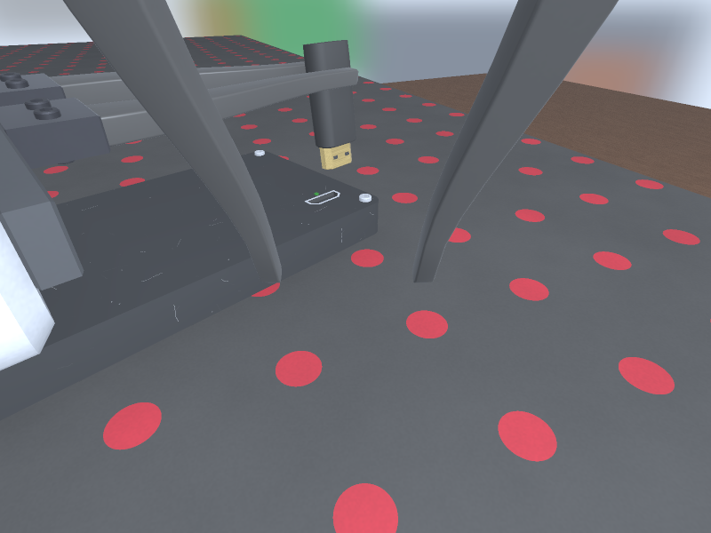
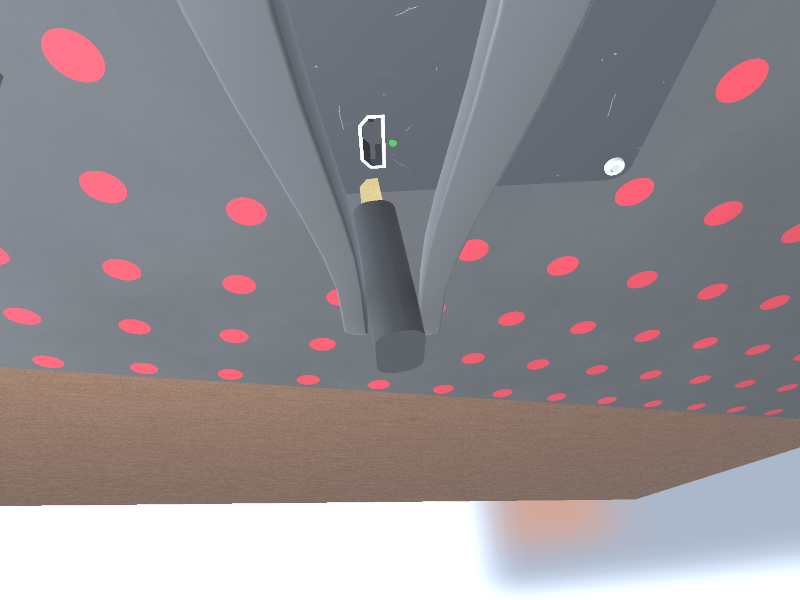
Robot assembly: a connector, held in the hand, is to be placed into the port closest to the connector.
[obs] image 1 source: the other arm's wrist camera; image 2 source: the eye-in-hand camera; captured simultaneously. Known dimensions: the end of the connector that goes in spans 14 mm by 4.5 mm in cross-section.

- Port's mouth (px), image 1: [324, 197]
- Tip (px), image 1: [338, 165]
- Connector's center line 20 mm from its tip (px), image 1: [333, 114]
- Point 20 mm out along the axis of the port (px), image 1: [321, 151]
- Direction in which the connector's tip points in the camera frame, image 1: [0.09, 0.86, 0.50]
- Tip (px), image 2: [369, 200]
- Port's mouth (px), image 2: [372, 143]
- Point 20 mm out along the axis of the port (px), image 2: [376, 198]
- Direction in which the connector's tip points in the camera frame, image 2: [-0.17, -0.81, 0.56]
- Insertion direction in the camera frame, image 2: [-0.08, -0.83, 0.55]
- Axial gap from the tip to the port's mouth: 13 mm
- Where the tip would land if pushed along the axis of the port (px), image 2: [367, 166]
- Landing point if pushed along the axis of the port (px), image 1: [339, 194]
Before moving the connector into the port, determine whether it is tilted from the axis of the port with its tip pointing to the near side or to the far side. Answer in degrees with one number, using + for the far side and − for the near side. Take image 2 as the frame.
1
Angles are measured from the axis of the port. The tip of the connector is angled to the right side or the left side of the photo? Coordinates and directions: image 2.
It is angled to the left side.
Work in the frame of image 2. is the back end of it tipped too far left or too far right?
right
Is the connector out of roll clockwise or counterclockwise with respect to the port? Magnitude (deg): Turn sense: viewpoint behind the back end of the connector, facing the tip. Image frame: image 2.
0°
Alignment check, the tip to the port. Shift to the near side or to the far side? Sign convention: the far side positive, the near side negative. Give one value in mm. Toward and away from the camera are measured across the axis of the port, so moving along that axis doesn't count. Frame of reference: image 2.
-7
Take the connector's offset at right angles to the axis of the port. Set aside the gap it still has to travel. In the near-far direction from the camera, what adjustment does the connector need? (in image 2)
Move it nearer the camera.
